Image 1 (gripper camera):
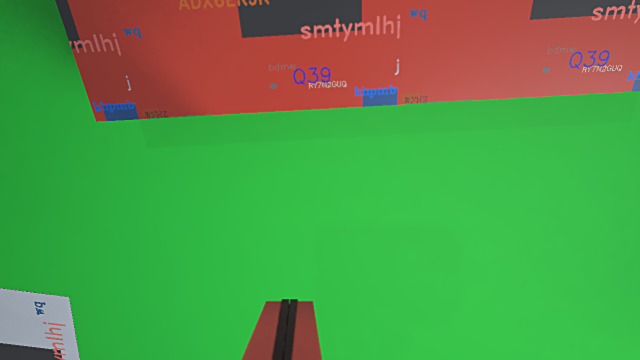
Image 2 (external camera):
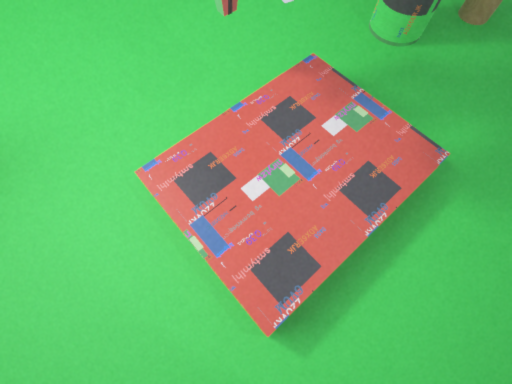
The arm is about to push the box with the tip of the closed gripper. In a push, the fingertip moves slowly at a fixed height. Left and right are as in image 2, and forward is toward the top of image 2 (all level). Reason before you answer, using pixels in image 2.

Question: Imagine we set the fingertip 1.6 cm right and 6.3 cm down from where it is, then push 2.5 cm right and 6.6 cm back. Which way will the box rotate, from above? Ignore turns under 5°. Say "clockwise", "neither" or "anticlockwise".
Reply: Center of mass: (293, 172)
Path: (247, 69) to (272, 119)
Looking along the push, its line passes 0.2 cm left of the center of mass.
That leaves almost no lever to turn it.
Answer: neither
